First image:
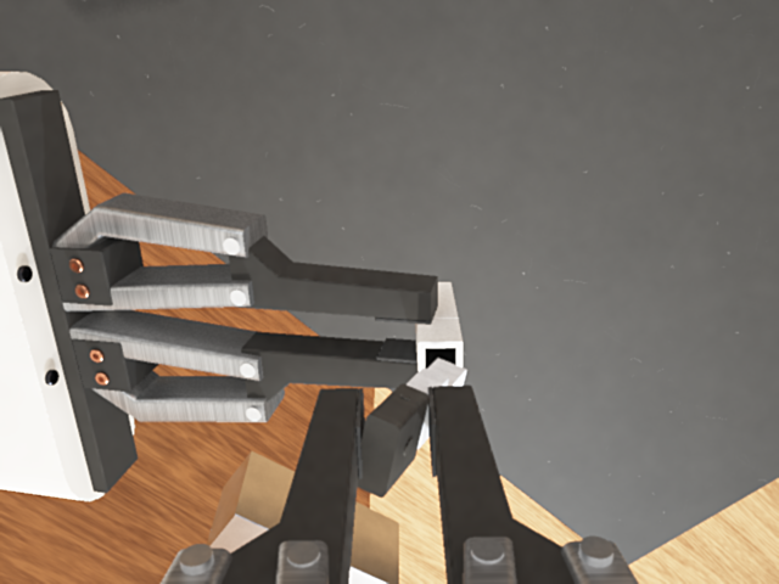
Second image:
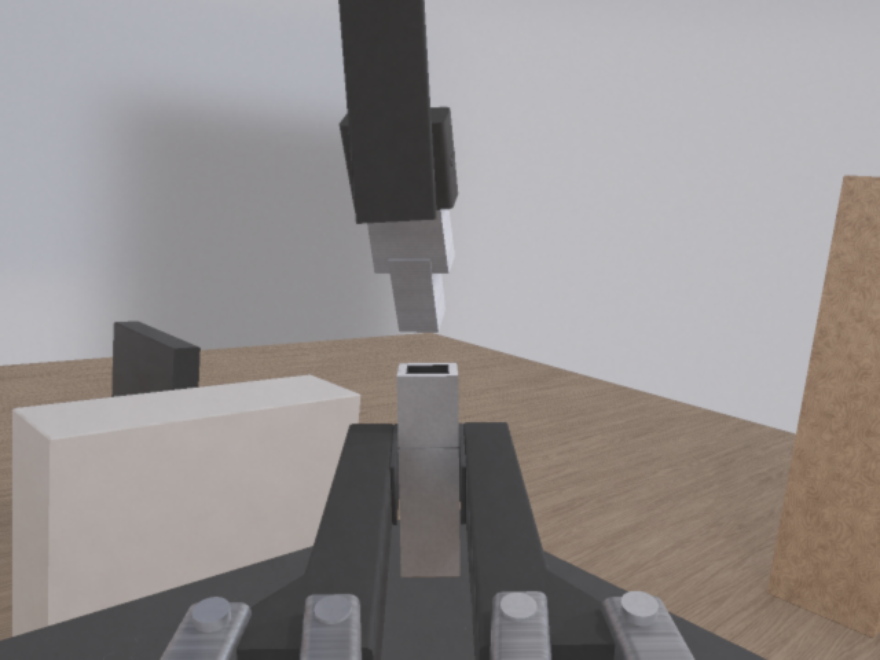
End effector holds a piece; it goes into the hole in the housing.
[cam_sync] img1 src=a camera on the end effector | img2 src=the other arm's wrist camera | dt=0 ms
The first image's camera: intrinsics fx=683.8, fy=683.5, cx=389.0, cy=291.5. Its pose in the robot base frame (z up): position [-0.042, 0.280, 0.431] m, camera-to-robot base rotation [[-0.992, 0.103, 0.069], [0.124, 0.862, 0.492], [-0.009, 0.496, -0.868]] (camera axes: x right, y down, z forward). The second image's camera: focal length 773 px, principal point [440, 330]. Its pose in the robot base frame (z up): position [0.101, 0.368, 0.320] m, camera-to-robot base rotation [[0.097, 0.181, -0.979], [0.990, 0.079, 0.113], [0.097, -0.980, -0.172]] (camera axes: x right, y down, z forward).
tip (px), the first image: [449, 376]
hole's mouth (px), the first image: [440, 361]
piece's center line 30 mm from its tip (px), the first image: [397, 433]
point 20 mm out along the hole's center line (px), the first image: [446, 404]
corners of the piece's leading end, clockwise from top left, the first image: [438, 357], [467, 368], [460, 395], [432, 383]
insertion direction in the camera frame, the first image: [0.01, -0.40, 0.92]
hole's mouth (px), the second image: [427, 369]
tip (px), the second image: [422, 321]
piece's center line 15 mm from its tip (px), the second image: [413, 252]
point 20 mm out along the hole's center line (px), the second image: [426, 263]
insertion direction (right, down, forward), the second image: [0.01, 0.99, 0.17]
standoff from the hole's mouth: 8.9 mm
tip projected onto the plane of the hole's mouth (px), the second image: [423, 367]
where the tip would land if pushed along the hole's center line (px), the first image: [447, 358]
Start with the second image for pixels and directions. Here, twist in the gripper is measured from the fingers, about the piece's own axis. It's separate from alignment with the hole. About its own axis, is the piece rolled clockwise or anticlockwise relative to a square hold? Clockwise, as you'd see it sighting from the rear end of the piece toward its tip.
clockwise
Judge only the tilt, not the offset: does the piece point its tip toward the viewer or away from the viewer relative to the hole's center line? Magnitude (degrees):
away, 25°
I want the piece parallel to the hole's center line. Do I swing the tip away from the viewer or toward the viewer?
toward
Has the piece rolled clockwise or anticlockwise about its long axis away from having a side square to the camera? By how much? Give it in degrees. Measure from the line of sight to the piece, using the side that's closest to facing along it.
clockwise, 16°
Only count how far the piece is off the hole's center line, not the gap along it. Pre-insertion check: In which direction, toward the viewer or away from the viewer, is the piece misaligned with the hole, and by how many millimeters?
Away from the viewer, 1.7 mm
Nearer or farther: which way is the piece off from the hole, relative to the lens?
Farther
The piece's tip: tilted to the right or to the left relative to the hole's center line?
right
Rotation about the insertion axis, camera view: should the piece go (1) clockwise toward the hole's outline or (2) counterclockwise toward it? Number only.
2
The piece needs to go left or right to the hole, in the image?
Right
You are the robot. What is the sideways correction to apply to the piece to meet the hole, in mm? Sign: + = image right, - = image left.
+0.8 mm
